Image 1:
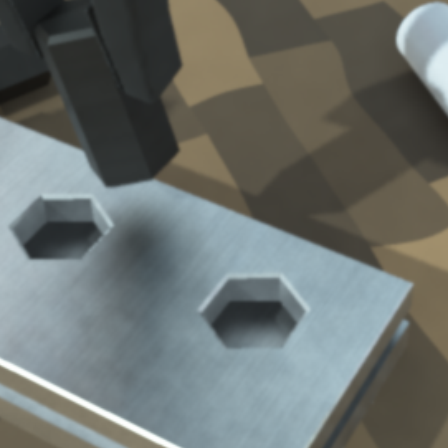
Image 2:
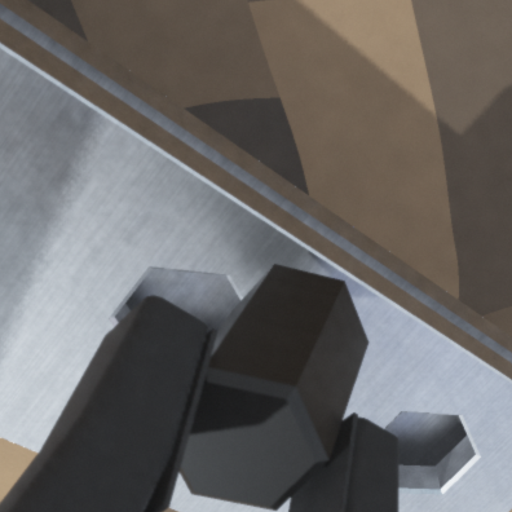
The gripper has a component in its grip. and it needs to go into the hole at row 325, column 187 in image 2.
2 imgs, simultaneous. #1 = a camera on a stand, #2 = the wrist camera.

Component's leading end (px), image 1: (136, 163)
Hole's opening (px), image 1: (61, 225)
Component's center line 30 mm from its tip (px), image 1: (90, 44)
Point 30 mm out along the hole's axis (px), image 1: (42, 118)
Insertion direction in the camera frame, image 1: [-0.01, 0.76, 0.65]
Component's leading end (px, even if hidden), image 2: (303, 323)
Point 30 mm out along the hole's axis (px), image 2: (177, 445)
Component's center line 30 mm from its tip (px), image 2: (254, 417)
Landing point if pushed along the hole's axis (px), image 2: (300, 289)
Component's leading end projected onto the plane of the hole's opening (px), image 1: (140, 197)
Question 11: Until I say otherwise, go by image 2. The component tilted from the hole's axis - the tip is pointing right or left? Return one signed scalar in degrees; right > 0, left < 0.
14
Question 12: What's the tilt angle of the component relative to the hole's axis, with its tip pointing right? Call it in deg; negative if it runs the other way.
14
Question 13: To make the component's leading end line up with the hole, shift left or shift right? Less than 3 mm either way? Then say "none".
Left
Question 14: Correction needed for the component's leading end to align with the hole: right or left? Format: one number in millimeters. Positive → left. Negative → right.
16.7
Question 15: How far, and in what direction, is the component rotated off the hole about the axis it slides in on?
2 degrees clockwise
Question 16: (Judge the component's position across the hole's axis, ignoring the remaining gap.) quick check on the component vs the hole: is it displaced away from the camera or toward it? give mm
toward the camera, 7.5 mm
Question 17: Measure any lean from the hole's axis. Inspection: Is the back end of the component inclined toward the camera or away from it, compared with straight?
The back end is inclined 8° toward the camera.
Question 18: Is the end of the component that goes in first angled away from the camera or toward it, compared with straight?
away
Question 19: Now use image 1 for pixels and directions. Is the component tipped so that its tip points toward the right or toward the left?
Its tip points toward the right.
